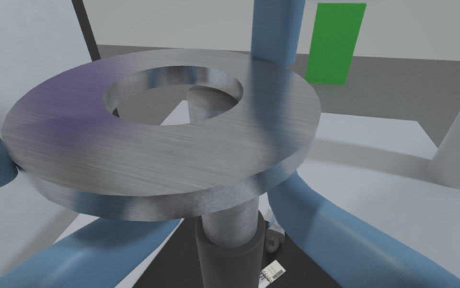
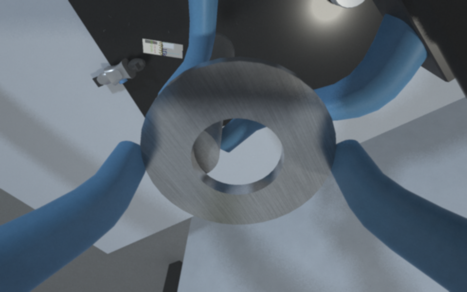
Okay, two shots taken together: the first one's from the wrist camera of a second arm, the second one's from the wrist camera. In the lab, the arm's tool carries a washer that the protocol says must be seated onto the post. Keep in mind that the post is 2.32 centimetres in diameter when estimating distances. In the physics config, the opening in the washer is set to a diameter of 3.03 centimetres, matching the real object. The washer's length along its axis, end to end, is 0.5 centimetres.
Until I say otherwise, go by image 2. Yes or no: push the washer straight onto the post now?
No. Tilt the washer's rear end 3° away from the camera, pivoting on its leading end. Shift the washer 17.3 mm left and 5.1 mm away from the camera. Then slide it straight on.
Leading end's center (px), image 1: x=178, y=110
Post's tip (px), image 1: x=227, y=92
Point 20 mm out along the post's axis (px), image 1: x=225, y=12
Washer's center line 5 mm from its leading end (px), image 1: x=176, y=90
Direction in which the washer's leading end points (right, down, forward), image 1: [-0.02, 0.79, 0.62]
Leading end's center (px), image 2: x=237, y=151
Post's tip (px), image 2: x=187, y=153
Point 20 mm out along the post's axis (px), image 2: x=175, y=194
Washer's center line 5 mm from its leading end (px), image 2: x=237, y=159
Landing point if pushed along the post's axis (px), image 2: x=237, y=148
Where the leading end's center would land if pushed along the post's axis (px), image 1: x=179, y=116

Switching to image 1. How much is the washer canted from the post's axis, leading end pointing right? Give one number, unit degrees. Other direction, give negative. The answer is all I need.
-2

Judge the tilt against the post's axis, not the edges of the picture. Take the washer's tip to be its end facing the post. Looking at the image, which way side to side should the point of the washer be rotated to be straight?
Right
